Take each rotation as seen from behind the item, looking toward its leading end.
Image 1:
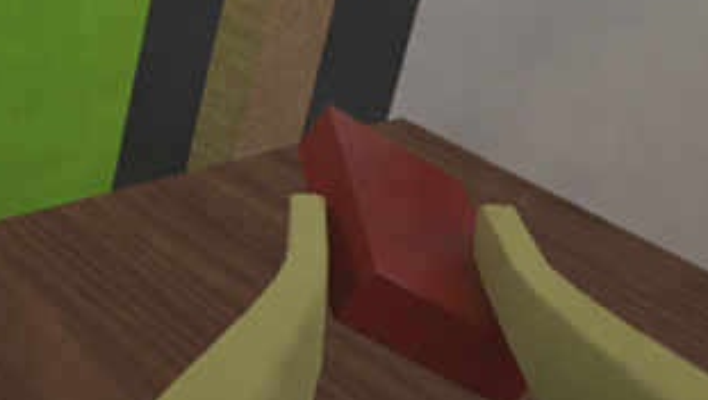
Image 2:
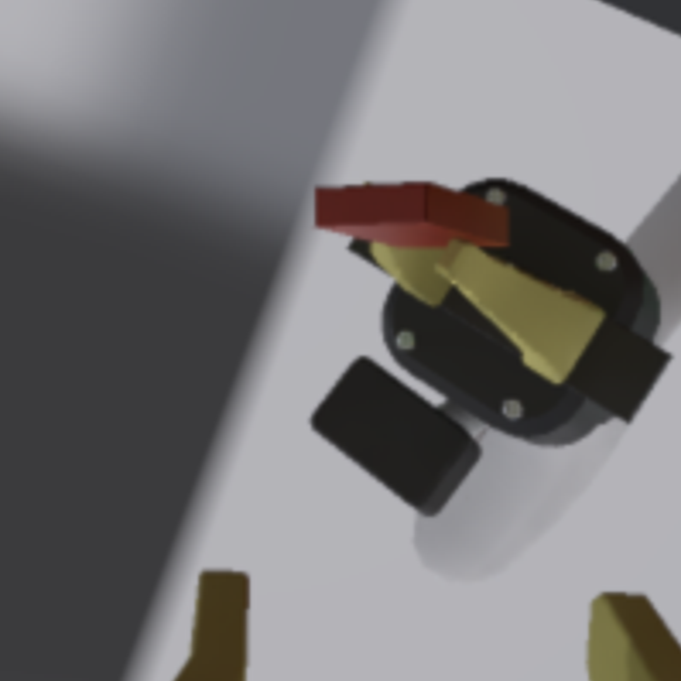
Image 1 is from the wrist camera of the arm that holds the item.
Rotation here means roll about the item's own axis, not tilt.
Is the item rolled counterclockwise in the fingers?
no
